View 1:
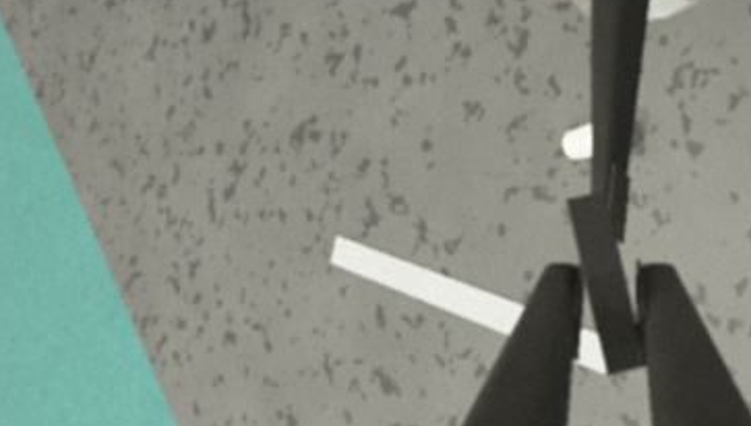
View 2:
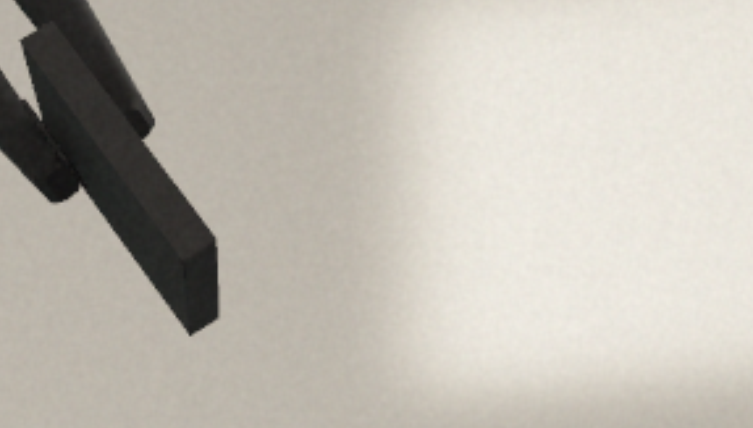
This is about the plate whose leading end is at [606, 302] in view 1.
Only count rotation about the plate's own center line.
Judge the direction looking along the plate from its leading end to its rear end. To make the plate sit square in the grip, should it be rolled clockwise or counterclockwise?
counterclockwise
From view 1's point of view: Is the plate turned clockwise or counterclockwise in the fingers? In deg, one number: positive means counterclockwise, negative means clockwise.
13
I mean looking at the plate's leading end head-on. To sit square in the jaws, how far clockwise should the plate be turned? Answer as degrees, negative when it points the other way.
-13
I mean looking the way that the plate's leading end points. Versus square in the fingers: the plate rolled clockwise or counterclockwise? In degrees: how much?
13° counterclockwise
